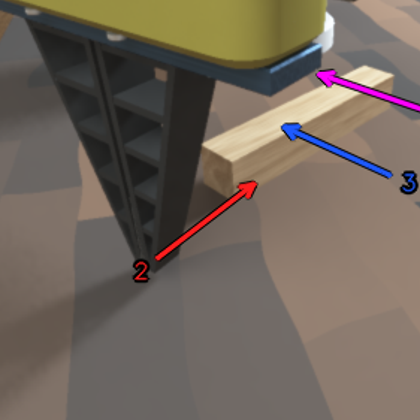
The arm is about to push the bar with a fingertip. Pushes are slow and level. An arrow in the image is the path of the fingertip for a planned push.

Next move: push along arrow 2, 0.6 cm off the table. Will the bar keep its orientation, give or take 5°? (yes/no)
yes
